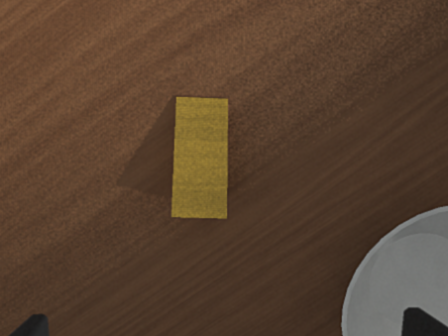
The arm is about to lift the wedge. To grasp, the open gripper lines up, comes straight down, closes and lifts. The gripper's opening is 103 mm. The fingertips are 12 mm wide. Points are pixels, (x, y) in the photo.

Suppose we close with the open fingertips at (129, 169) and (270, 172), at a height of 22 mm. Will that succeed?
Yes.
